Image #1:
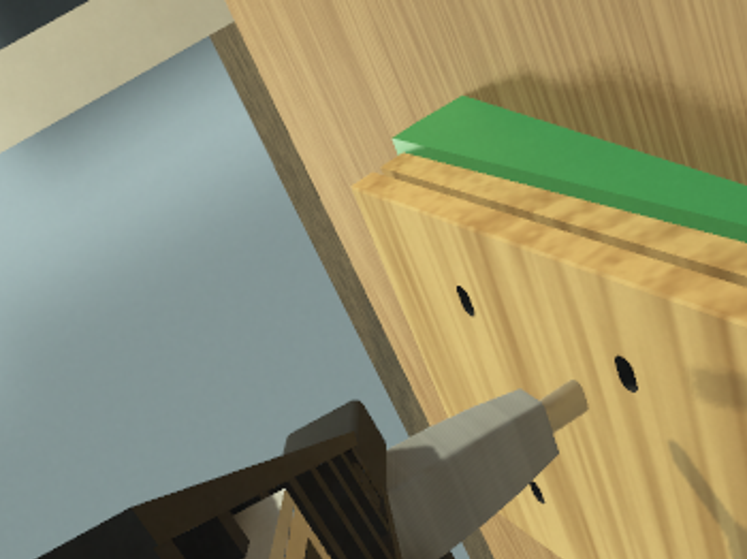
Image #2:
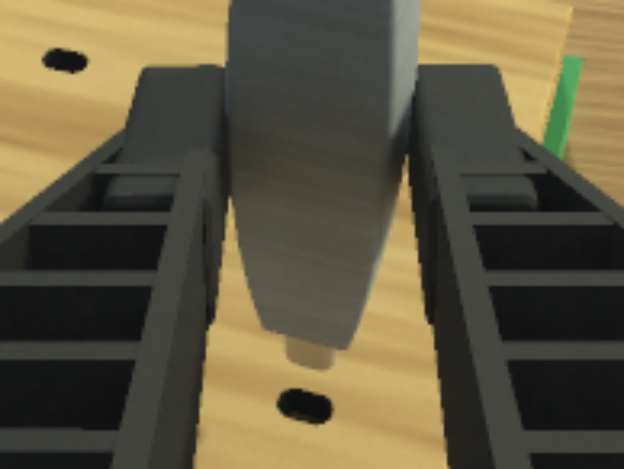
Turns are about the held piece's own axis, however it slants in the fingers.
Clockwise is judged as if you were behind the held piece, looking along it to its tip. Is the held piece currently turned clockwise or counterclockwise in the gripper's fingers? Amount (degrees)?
16.9° clockwise
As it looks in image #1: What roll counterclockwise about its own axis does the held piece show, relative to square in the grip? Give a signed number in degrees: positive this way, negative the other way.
-16.9
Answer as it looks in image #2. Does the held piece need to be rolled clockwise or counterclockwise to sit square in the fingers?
counterclockwise
